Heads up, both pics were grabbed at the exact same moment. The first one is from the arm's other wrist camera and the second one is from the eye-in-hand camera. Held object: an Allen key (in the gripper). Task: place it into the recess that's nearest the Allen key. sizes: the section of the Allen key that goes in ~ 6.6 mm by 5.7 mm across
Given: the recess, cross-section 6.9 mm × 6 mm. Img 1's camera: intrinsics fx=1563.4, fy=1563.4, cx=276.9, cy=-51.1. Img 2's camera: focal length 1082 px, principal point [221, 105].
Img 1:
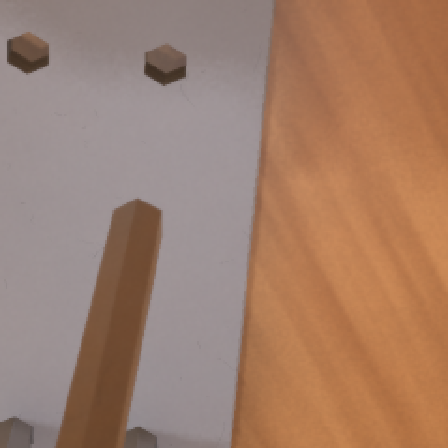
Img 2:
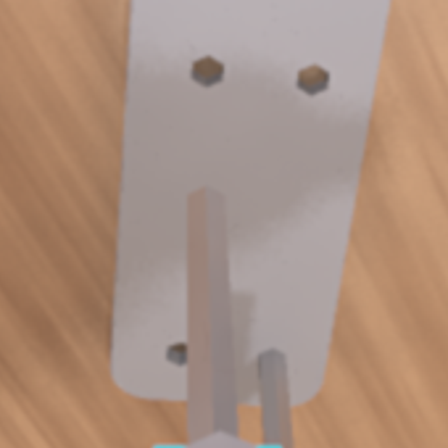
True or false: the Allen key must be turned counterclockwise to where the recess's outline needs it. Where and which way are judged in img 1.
False

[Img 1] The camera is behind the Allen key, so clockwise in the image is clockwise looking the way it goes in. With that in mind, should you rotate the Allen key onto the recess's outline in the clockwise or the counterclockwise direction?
Rotate it in the clockwise direction.

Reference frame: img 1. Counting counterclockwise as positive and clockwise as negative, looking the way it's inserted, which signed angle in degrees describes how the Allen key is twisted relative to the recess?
5.3°

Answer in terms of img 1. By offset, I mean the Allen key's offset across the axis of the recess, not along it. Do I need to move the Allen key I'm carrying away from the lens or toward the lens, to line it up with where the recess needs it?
I need to move it away from the lens.

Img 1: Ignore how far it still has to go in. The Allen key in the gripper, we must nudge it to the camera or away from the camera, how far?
Away from the camera, 0.9 mm.

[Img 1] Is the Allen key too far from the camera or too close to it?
Too close to the camera, by 0.9 mm.
